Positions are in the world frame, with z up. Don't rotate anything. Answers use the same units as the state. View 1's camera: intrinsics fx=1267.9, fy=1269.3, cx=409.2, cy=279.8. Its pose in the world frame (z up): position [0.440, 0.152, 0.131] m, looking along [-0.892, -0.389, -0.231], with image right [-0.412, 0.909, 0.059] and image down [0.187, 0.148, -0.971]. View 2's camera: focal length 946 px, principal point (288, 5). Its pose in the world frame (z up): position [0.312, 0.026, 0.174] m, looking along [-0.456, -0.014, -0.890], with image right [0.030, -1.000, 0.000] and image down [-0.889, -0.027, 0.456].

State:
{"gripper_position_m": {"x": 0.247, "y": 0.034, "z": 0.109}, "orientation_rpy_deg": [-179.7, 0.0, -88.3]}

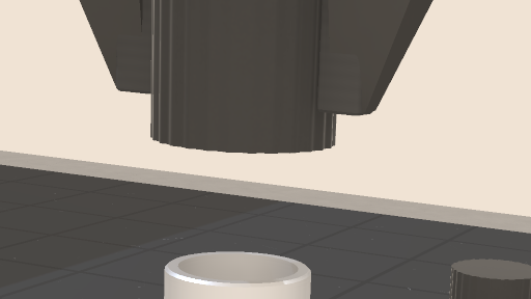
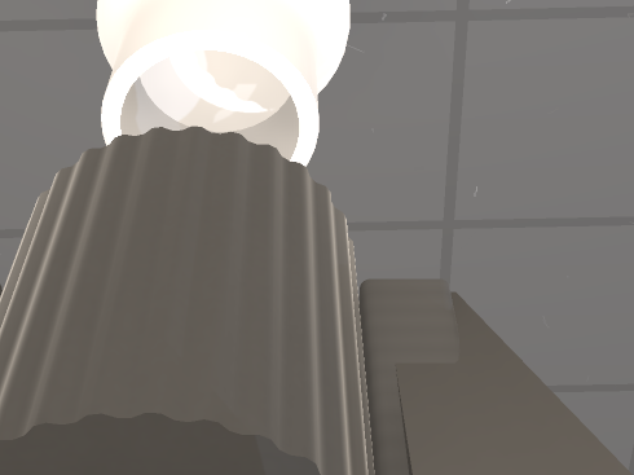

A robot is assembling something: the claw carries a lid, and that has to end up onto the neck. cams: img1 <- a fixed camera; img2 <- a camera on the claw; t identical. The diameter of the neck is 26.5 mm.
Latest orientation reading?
[-179.7, 0.0, -88.3]
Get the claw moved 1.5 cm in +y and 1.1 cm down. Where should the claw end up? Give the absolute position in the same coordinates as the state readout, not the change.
{"x": 0.247, "y": 0.049, "z": 0.098}
